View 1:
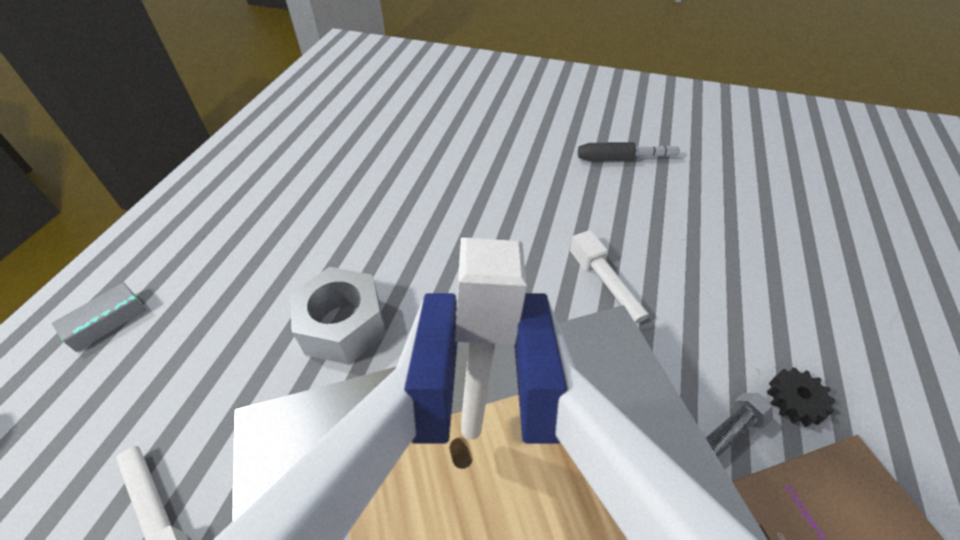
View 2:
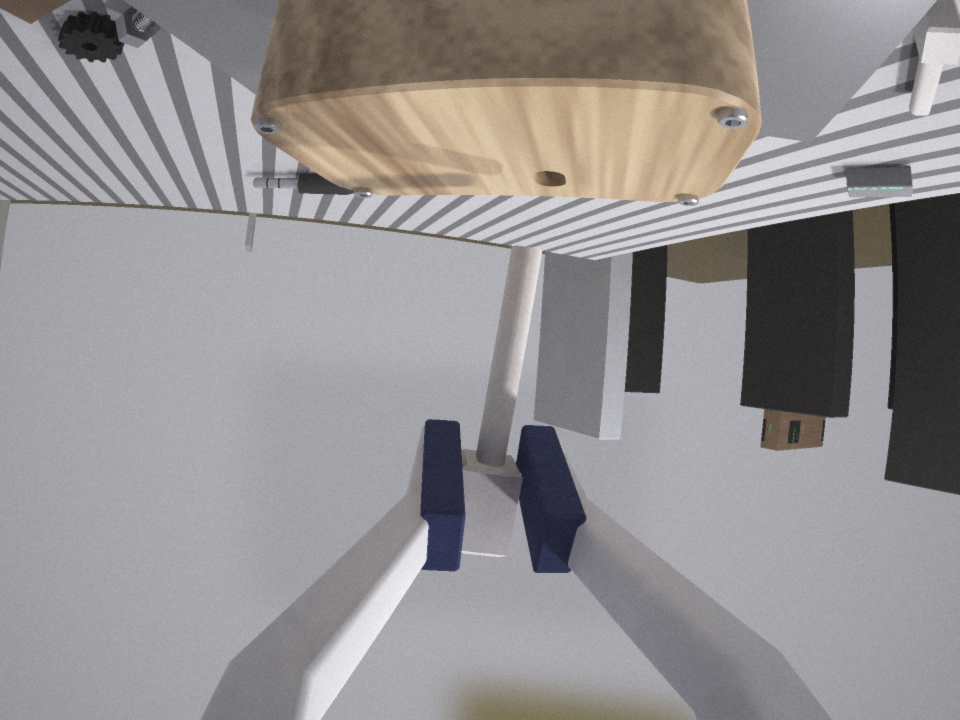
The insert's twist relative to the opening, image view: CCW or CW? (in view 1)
CW

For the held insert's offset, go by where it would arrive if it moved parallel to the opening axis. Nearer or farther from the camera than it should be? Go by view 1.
farther

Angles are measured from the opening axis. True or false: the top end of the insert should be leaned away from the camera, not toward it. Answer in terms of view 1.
False

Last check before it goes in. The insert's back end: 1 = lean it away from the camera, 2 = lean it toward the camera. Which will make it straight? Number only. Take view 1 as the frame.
2

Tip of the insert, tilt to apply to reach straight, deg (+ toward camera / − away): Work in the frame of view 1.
-6°

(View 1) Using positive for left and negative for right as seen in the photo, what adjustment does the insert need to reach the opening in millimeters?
+3.4 mm

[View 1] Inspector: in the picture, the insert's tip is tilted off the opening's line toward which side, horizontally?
Left

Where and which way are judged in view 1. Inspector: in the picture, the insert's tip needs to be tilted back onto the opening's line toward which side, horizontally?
Right

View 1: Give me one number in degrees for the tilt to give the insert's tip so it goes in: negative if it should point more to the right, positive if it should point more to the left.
-6°
